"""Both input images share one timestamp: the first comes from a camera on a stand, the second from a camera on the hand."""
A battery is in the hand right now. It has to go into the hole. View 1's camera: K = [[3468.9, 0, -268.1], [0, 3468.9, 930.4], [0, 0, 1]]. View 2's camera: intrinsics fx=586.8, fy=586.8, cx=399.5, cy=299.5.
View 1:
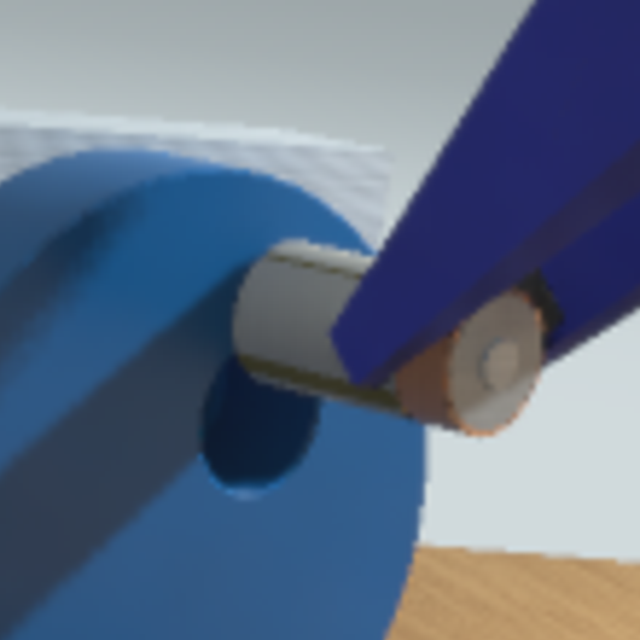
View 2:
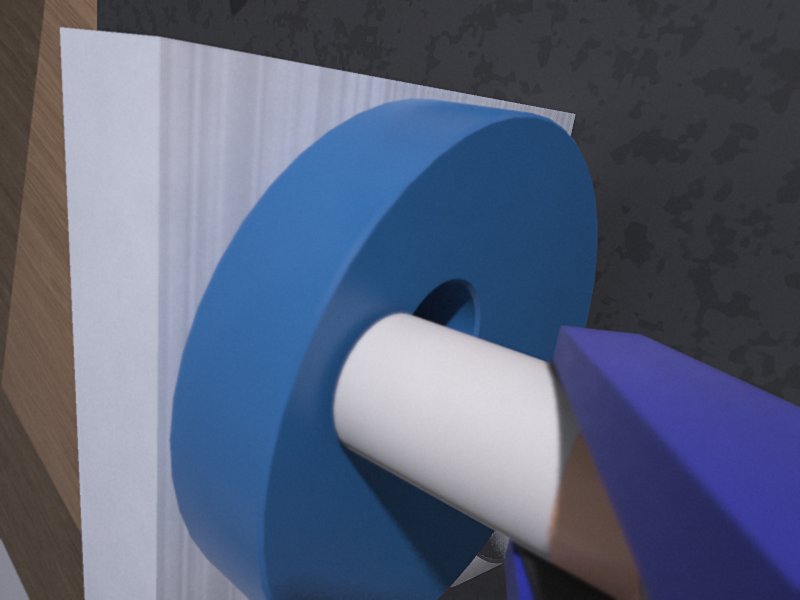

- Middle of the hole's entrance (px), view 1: (261, 416)
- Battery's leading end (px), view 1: (282, 312)
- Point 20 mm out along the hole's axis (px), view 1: (338, 438)
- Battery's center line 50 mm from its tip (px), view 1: (496, 363)
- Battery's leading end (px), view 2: (384, 382)
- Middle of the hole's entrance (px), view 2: (439, 349)
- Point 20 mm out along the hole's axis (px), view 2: (525, 387)
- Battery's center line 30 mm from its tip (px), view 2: (535, 450)
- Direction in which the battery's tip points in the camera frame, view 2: [-0.77, -0.26, 0.58]
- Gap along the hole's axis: 1.9 mm
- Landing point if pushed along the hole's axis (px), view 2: (376, 378)
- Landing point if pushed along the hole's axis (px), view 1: (275, 310)
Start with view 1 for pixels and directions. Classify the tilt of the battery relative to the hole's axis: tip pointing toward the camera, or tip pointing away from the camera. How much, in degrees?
Toward, 3.0°
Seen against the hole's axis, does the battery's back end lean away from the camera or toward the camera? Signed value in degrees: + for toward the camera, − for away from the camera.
-3.0
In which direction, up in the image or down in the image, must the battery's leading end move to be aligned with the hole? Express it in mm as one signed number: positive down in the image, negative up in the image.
+19.0
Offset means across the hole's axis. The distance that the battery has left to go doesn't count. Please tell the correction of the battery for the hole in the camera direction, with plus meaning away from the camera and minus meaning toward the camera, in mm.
+4.2 mm
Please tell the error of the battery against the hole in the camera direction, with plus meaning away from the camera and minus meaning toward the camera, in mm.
-4.2 mm
